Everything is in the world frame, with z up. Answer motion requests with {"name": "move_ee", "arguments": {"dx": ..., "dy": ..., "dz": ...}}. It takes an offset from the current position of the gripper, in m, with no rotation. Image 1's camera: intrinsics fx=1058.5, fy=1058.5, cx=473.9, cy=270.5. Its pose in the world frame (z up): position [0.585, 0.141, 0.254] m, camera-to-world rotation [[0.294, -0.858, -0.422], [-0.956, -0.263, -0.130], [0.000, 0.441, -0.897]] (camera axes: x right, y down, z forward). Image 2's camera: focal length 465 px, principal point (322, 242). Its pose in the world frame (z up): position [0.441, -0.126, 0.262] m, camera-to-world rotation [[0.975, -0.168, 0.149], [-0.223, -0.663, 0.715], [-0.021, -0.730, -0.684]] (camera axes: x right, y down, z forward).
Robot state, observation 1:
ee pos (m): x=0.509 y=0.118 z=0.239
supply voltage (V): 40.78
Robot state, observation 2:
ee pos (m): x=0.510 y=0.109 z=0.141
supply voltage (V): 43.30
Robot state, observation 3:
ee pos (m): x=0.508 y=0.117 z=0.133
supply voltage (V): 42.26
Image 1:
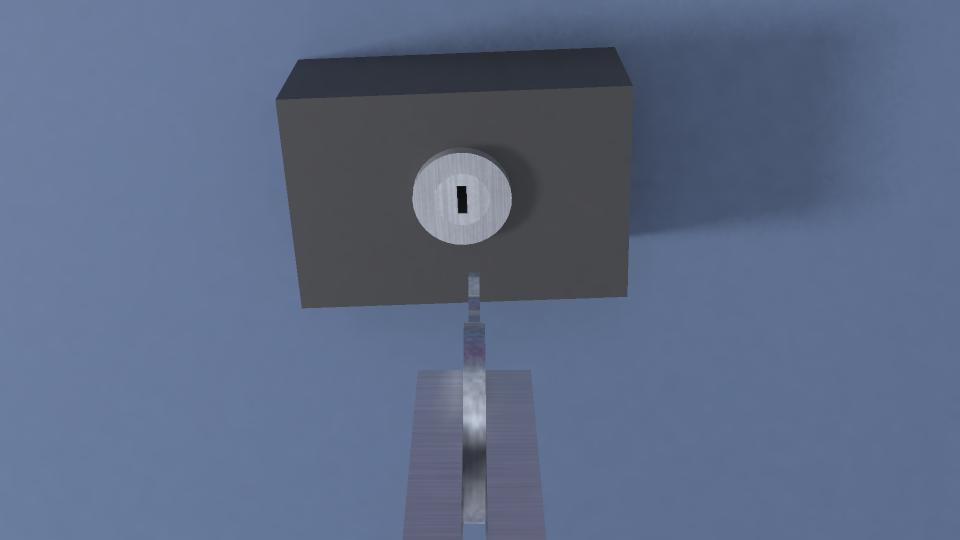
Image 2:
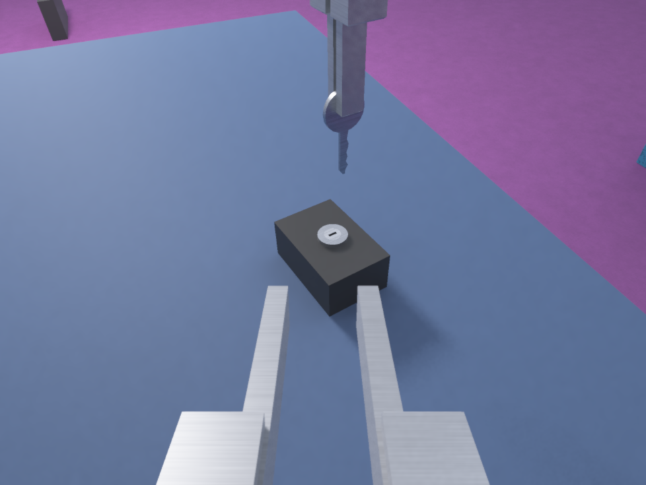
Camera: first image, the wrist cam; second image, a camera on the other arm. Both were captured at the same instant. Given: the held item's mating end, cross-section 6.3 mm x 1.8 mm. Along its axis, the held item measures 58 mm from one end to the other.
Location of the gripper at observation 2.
x=0.510 y=0.109 z=0.141
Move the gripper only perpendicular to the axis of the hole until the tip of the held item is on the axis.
{"name": "move_ee", "arguments": {"dx": -0.007, "dy": 0.000, "dz": 0.000}}
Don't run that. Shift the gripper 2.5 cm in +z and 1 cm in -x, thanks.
{"name": "move_ee", "arguments": {"dx": -0.010, "dy": 0.000, "dz": 0.025}}
